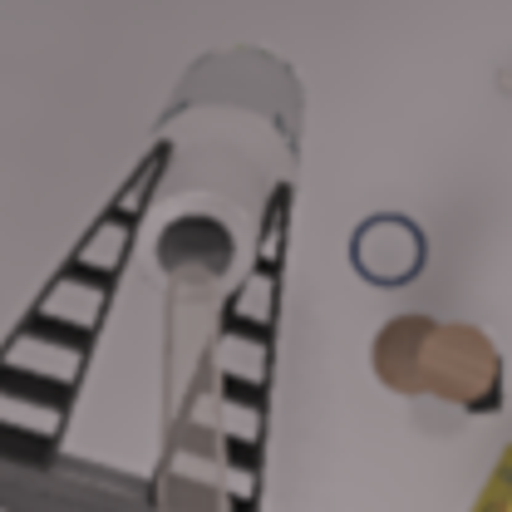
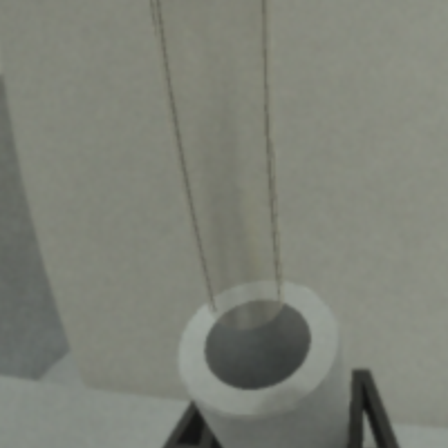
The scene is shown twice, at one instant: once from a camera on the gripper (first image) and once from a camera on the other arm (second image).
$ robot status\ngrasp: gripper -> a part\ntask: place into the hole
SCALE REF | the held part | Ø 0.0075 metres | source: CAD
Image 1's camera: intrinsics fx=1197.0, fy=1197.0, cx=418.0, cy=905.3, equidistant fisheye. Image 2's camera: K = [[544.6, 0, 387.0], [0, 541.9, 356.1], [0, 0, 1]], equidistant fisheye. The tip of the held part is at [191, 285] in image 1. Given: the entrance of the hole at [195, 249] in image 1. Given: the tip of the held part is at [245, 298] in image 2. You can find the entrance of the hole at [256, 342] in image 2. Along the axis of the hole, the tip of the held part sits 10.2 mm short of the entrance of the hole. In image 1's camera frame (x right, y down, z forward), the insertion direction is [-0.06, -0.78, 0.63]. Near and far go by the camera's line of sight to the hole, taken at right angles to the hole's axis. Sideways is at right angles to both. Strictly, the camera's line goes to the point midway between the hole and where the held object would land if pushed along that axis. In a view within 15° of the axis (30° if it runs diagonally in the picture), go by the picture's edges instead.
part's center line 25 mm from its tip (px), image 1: [191, 355]
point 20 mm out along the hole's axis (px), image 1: [182, 295]
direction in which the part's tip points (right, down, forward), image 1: [-0.15, -0.78, 0.60]
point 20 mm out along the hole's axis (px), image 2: [215, 209]
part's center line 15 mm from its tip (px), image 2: [227, 171]
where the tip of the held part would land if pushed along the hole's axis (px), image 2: [264, 356]
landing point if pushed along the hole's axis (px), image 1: [197, 262]
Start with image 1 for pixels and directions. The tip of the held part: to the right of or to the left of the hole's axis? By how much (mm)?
right, 1 mm
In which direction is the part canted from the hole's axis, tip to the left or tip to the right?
left
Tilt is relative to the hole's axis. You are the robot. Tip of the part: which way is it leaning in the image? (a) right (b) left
b
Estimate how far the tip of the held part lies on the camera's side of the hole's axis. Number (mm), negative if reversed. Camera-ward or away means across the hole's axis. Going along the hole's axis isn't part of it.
-2
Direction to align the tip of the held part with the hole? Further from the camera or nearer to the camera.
nearer
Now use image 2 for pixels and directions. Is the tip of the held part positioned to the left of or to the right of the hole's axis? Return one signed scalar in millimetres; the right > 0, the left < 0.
0
